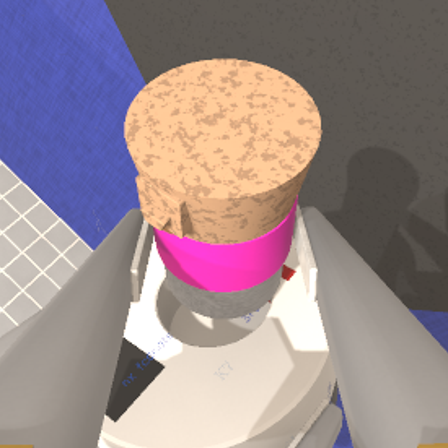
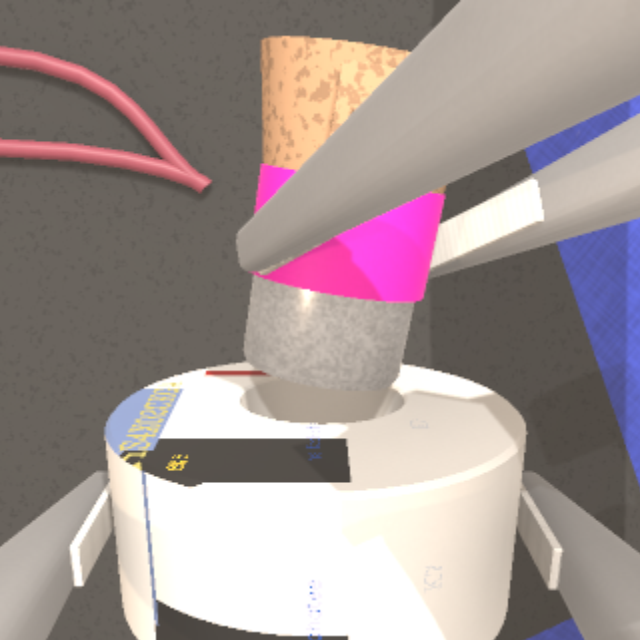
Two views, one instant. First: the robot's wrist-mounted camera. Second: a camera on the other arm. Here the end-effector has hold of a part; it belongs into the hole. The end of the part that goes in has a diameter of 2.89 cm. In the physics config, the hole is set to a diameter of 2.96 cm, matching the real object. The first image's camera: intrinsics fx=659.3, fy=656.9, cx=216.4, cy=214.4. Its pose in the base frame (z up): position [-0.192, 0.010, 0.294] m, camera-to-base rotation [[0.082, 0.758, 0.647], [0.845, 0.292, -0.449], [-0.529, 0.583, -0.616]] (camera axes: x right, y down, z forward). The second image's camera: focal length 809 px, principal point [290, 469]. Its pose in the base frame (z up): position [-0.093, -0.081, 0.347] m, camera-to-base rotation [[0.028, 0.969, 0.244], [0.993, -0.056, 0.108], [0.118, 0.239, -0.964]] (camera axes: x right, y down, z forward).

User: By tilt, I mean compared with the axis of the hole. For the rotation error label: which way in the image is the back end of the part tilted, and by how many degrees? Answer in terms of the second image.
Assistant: Right, 9°

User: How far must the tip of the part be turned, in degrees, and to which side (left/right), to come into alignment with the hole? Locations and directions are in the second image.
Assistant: 9 degrees, right

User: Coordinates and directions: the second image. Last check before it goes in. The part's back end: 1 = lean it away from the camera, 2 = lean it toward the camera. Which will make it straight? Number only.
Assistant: 2

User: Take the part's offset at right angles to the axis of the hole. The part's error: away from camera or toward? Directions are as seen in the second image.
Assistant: Away from the camera.

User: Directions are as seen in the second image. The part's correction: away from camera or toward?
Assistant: Toward the camera.

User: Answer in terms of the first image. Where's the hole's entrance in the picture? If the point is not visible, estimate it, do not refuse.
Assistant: [213, 294]

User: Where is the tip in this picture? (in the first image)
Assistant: [223, 270]

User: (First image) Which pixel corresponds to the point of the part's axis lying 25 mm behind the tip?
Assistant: [223, 209]

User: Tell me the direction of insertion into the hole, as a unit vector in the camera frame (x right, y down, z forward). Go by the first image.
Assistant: [0.16, 0.66, 0.73]

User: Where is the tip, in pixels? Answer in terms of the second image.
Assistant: [319, 368]

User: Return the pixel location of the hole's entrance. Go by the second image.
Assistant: [321, 395]

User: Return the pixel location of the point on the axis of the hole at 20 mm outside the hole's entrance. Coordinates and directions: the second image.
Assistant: [322, 284]

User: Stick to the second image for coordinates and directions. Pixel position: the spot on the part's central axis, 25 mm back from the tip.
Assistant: [344, 229]

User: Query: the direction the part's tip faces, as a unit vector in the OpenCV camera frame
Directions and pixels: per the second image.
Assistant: [-0.16, 0.92, 0.35]

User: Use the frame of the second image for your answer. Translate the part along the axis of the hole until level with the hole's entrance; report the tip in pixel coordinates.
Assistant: [319, 387]

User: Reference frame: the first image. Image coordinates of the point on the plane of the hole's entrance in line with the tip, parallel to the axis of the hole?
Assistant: [225, 279]

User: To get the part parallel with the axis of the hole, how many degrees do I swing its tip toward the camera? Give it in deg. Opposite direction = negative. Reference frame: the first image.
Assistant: 6

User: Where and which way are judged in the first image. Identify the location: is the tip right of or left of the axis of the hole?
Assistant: Right

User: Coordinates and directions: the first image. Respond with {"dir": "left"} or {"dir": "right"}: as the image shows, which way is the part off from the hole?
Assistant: {"dir": "right"}
